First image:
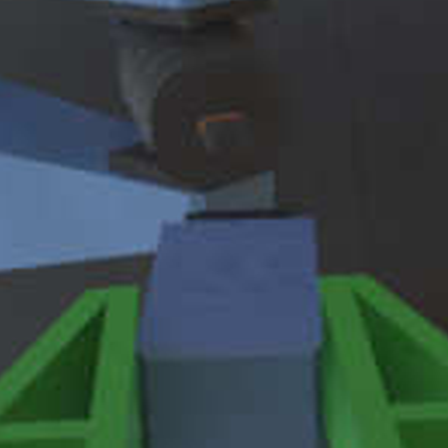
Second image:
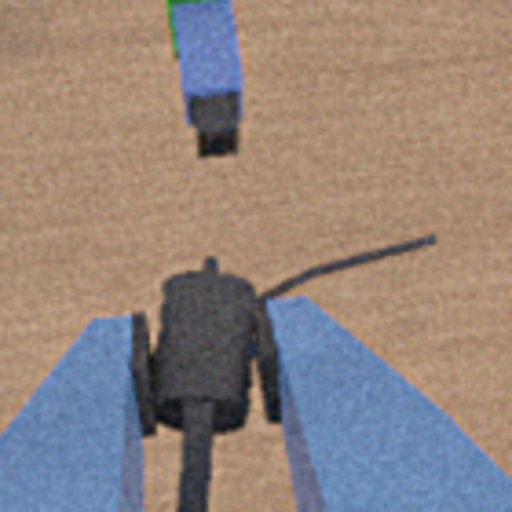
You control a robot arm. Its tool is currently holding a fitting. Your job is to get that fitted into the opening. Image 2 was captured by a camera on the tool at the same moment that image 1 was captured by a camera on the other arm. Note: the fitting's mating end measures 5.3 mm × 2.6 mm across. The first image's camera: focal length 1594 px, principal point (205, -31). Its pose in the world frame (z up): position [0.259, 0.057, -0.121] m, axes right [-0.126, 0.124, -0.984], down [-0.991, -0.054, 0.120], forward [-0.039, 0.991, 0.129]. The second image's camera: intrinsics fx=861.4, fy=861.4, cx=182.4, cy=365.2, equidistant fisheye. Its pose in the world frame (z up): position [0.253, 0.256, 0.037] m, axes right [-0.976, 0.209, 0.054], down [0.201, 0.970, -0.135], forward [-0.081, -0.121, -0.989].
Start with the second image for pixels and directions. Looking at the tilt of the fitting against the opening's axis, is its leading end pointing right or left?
Right
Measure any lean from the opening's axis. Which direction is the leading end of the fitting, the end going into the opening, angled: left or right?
right
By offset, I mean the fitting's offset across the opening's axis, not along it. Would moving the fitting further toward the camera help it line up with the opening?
No
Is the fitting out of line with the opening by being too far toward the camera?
Yes
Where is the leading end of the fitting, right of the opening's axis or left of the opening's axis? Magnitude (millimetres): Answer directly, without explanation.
Left, 4 mm
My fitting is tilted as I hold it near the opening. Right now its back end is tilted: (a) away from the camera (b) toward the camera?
b
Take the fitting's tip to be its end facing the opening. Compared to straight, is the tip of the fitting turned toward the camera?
No
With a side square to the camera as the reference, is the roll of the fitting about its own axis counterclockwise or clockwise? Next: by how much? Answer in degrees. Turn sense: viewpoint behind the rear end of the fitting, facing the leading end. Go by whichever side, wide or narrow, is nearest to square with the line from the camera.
Unclear from this view: probably between 8 degrees clockwise and 45 degrees counterclockwise. A closer look or another angle would help.
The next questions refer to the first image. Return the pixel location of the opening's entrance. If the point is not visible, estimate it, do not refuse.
(242, 247)
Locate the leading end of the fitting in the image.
(234, 144)
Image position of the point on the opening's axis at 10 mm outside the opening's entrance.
(244, 213)
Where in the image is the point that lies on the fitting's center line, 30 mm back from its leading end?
(173, 47)
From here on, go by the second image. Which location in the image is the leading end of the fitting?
(211, 265)
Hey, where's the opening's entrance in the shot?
(218, 145)
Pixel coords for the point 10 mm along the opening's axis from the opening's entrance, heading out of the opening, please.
(225, 198)
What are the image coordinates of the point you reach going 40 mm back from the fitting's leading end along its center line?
(194, 499)
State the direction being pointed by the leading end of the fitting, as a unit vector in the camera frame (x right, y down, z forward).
[0.08, -0.89, 0.44]
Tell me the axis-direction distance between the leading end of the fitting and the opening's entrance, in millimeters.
22 mm
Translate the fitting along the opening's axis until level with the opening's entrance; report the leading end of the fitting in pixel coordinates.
(197, 144)
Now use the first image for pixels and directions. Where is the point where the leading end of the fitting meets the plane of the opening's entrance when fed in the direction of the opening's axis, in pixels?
(227, 209)
